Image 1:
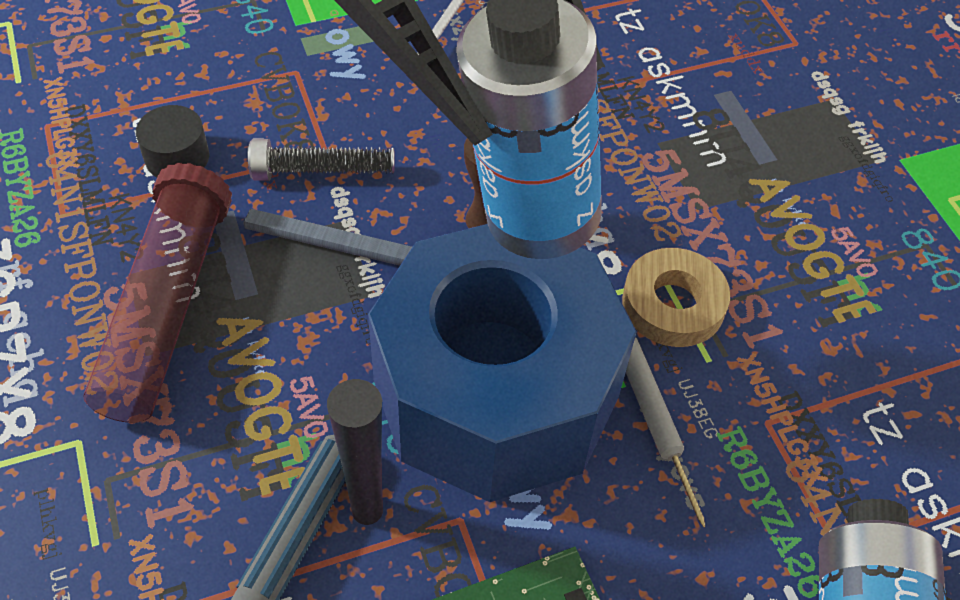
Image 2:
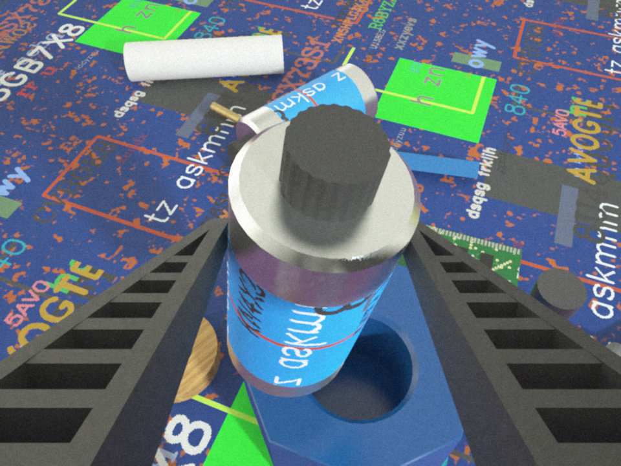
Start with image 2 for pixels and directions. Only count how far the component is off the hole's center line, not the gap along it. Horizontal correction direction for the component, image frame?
right
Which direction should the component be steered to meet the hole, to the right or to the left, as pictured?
It should be steered to the right.
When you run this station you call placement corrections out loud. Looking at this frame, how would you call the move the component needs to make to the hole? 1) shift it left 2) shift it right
2
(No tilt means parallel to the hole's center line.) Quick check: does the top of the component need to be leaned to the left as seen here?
Yes.
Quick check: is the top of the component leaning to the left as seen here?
No.
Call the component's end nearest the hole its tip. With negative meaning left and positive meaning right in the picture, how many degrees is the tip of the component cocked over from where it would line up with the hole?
-8°
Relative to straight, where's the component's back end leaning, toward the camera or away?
It's leaning toward the camera.
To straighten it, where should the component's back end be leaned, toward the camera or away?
It should be leaned away from the camera.
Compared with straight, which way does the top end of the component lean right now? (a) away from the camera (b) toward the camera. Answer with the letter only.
b
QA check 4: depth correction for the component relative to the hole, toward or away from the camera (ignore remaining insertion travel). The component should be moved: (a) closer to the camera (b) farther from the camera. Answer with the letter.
b
